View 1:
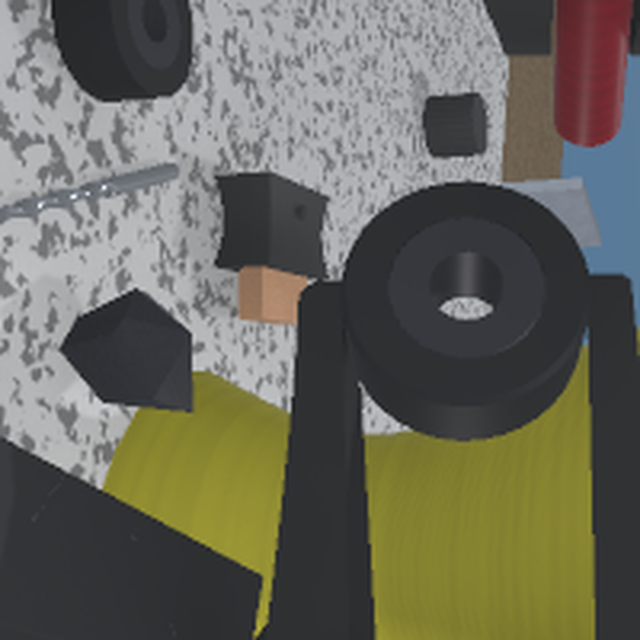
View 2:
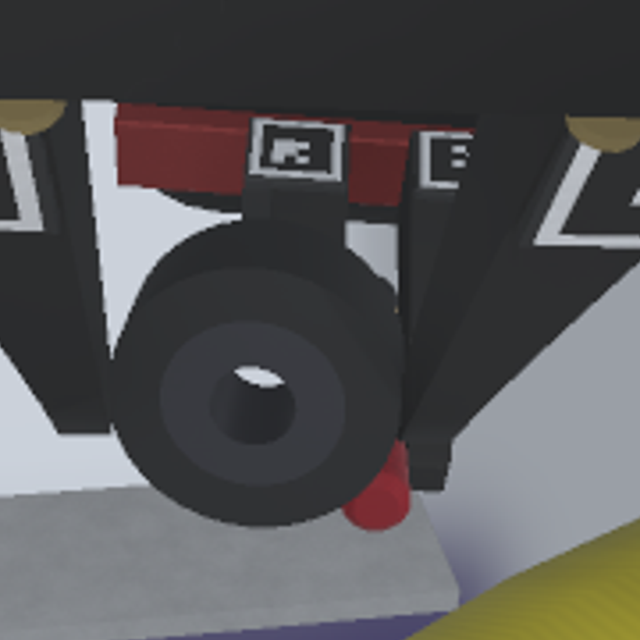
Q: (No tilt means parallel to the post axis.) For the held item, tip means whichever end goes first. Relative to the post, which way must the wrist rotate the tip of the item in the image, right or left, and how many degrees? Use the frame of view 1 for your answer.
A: Left, 4 degrees

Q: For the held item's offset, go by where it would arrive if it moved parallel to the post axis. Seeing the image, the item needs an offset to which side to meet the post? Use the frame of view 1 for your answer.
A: The right

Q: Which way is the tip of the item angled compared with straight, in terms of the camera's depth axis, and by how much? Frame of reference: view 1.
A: Toward the camera, 4°

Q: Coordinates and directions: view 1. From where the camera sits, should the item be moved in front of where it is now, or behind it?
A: behind

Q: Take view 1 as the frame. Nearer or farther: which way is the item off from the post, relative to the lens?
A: Nearer

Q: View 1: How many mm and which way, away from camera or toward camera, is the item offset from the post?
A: 23.3 mm toward the camera.
